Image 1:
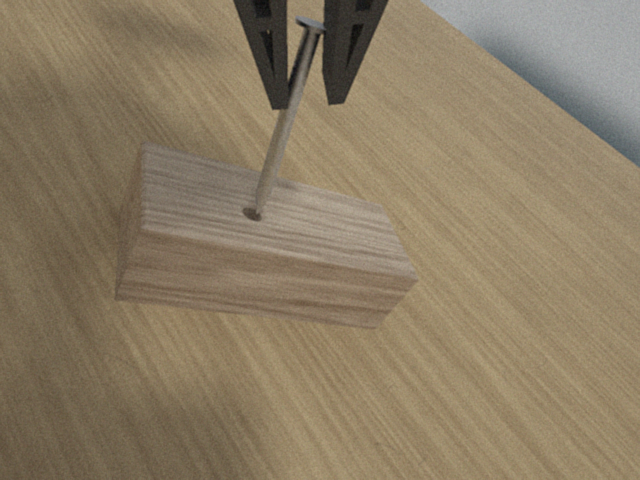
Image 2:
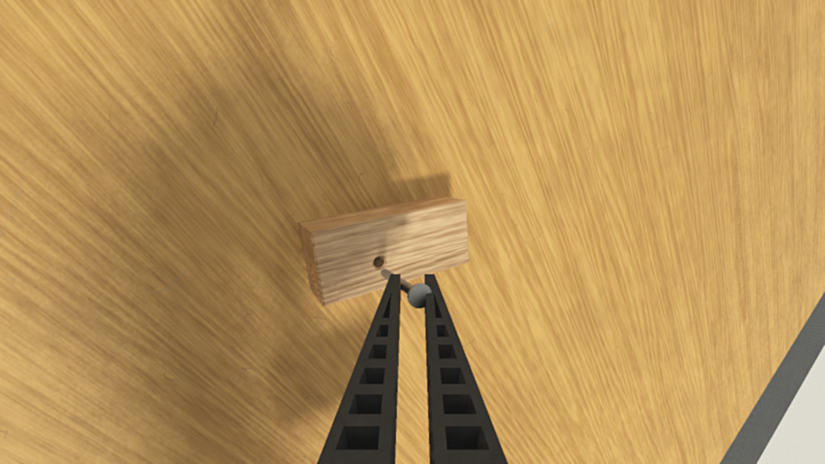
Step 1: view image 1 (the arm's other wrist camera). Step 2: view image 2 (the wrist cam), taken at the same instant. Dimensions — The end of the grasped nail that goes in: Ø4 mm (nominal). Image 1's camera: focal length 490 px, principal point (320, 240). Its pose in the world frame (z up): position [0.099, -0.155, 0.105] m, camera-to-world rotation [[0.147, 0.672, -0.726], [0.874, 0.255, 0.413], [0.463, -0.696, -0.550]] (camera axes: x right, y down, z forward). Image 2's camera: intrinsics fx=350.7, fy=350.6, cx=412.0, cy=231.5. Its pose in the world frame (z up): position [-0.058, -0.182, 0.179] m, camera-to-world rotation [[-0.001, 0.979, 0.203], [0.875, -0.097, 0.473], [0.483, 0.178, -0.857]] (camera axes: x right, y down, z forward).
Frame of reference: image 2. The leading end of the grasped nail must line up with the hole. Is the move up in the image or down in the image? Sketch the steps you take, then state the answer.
Tip at (381, 270), hole at (379, 262)
Gap along the axis ≈ 2.6 mm
Pushed straight in, it lands at (379, 269)
Its miss has a component of 6.8 px down in the image
Scale that way ≈ 1.96 px/mm
Offset = 6.8 / 1.96 = 3.5 mm
Final answer: Up

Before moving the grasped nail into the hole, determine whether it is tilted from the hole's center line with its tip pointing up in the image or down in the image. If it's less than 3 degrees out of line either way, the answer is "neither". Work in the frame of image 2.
Down

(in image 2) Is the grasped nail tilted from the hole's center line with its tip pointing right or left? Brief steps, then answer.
Tip at (381, 270)
50 mm back along its center line: (420, 296)
If it were straight, that would be at (437, 308)
The difference has a component of 16.9 px left
At about 2.45 px/mm, that's 16.9 / 2.45 = 6.9 mm
Its back end leans asin(6.9 / 50) = 8° that way, so its tip points right
Final answer: Right
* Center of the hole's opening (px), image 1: (253, 212)
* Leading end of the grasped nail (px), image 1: (257, 213)
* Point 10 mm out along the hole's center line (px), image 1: (267, 185)
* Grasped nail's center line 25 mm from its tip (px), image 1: (282, 128)
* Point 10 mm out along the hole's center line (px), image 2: (388, 268)
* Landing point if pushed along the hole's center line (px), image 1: (253, 220)

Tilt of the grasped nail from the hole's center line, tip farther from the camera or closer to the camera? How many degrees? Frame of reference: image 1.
4 degrees closer

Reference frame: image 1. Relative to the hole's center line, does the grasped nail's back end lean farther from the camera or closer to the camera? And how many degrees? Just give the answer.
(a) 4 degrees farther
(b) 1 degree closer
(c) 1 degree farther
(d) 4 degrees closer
a
